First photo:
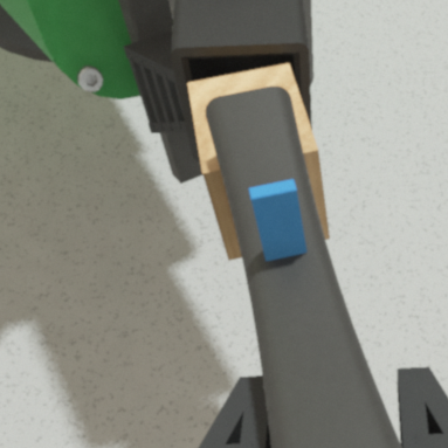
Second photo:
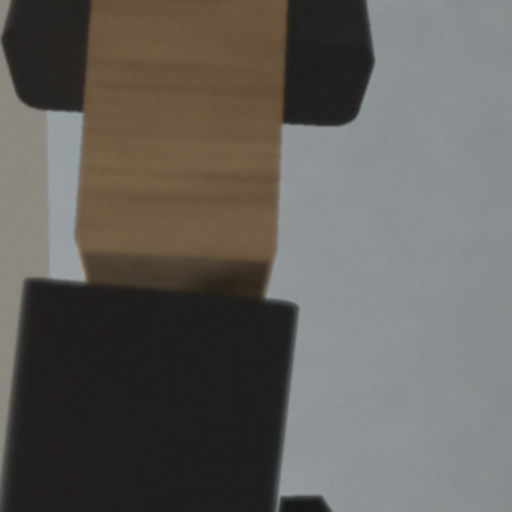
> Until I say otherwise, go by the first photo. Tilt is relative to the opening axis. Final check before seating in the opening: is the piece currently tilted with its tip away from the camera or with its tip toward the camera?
It is tilted with its tip 5° away from the camera.
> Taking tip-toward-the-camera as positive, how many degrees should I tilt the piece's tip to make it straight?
5 degrees
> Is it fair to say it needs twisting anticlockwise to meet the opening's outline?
No
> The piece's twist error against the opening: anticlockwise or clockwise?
The twist error is anticlockwise.
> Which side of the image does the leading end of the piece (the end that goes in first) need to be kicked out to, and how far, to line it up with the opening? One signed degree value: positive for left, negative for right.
-7°
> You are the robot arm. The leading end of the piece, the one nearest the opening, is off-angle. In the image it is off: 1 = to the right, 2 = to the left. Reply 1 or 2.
2
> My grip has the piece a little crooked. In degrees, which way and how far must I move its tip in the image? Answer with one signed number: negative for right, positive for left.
-7°
